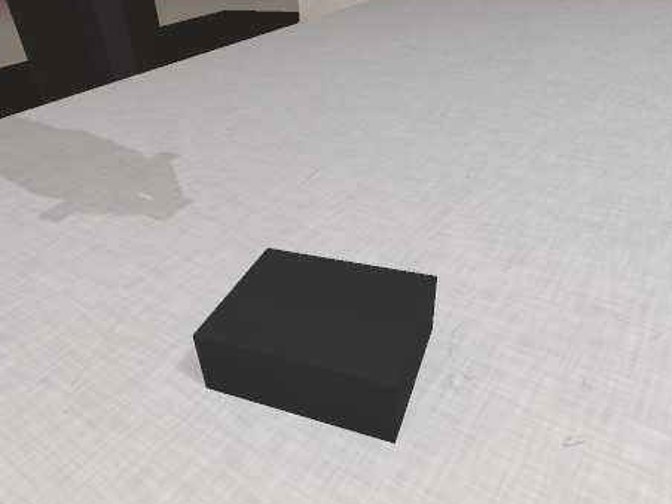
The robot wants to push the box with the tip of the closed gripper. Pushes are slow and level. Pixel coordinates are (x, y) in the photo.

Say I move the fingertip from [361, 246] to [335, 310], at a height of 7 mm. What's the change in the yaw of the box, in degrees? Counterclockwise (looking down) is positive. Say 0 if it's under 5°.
0
